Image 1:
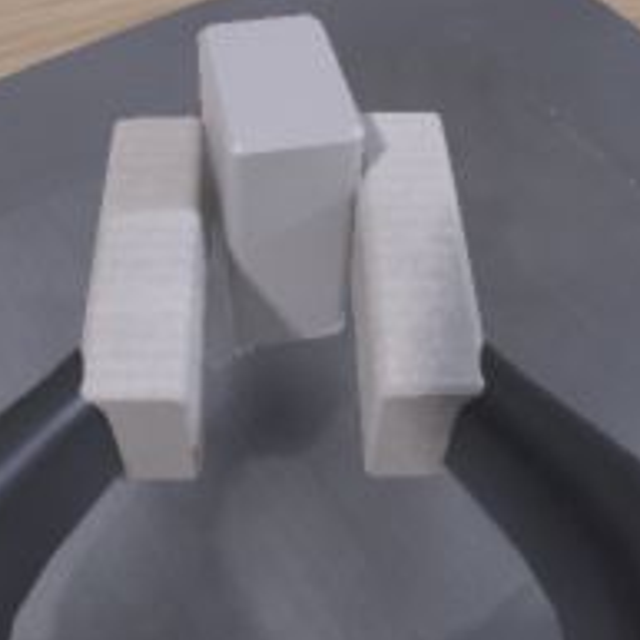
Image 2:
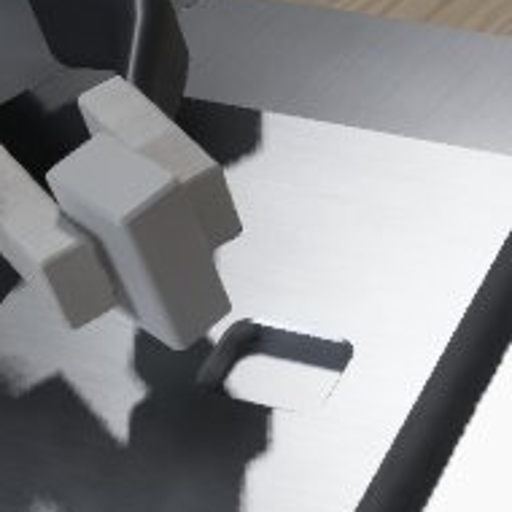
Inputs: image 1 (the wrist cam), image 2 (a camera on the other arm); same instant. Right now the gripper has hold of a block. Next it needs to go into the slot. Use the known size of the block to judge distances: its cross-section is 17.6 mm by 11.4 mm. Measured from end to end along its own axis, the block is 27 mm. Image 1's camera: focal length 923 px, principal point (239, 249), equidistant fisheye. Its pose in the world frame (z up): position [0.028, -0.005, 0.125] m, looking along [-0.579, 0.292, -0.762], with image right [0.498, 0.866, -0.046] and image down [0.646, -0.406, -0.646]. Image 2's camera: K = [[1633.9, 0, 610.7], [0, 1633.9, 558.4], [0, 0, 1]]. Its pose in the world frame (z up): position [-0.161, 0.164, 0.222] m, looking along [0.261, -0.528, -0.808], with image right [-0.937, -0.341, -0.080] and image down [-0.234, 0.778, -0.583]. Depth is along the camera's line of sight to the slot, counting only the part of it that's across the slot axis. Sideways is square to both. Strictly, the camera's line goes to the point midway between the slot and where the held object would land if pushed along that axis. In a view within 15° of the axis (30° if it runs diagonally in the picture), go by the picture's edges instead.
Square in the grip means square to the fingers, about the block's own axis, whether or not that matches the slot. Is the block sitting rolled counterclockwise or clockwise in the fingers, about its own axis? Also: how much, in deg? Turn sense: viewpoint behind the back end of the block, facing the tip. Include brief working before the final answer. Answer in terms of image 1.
Across its tip, its midline runs from (225, 284) to (320, 271)
Square in the fingers, that would run from (225, 278) to (321, 277)
So it's rolled about 10° counterclockwise
So: Counterclockwise, 10°
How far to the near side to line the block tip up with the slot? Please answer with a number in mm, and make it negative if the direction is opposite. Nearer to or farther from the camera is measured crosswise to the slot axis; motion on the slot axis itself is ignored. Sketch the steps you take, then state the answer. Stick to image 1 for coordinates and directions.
Image 1: tip at (273, 278), slot at (196, 288)
Image 2: tip at (171, 308), slot at (275, 364)
Let g be the gap along the axis, d the offset away from image 1's camera, and s the offset to the right in image 1
s ≈ 8.8 mm
In image 1 it looks 0.0 mm out along the axis: 0.62 g + 0.78 d - 0.05 s = 0.0
In image 2 it looks 12.8 mm out along the axis: 0.71 g - 0.65 d - 0.28 s = 12.8
Solving: g = 12.7 mm, d = -9.6 mm
So: -9.6
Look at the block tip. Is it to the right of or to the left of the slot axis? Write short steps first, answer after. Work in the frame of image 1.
Tip at (273, 278), slot at (196, 288)
Gap along the axis ≈ 12.8 mm
Pushed straight in, it lands at (275, 346)
Its miss has a component of 73.6 px right
Scale that way ≈ 8.39 px/mm
Offset = 73.6 / 8.39 = 8.8 mm
So: Right
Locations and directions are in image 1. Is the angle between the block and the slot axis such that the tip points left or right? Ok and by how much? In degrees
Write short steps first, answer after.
Tip at (273, 278)
20 mm back along its center line: (275, 135)
If it were straight, that would be at (269, 138)
The difference has a component of 6.6 px right
At about 11.18 px/mm, that's 6.6 / 11.18 = 0.6 mm
Its back end leans asin(0.6 / 20) = 2° that way, so its tip points left
So: Left, 2°
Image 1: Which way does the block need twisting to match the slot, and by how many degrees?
Counterclockwise, 20°
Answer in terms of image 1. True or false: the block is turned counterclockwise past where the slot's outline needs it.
False
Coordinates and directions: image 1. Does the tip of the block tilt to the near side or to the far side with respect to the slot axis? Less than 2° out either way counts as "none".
none
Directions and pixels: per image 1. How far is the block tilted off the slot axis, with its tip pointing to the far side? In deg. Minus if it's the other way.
-1
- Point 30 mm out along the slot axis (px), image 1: (172, 100)
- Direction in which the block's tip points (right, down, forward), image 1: [0.02, 0.66, 0.75]
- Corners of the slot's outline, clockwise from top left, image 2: (238, 316), (357, 343), (314, 414), (193, 385)
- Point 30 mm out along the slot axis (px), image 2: (224, 221)
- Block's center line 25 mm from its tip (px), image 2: (115, 185)
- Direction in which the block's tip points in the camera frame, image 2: [0.09, 0.56, 0.83]
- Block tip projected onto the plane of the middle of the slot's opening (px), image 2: (195, 365)
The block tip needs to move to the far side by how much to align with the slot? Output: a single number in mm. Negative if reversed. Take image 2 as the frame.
-5.7
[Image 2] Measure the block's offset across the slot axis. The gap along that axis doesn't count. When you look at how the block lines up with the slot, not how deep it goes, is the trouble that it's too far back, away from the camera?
Yes
